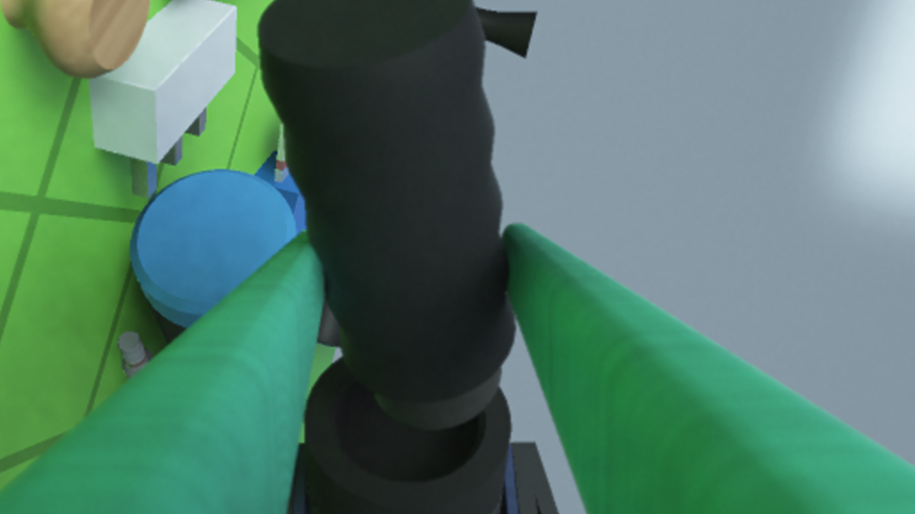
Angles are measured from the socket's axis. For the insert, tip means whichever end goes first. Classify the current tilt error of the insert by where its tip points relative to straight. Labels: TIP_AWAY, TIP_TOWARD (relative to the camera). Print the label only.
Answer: TIP_AWAY
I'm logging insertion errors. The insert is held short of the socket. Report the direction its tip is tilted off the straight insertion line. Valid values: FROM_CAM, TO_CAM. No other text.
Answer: FROM_CAM
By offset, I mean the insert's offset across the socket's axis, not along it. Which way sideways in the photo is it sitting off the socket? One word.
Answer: right
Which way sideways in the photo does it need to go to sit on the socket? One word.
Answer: left
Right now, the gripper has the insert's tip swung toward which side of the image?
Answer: Right
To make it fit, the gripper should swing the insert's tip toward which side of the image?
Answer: Left
